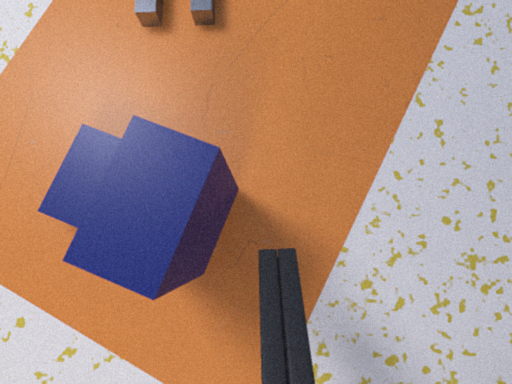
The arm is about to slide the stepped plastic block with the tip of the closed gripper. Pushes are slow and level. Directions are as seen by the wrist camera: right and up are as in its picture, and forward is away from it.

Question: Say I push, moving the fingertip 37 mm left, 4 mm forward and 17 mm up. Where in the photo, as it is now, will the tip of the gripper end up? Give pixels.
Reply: [173, 216]

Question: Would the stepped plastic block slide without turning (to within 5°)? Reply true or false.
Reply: true
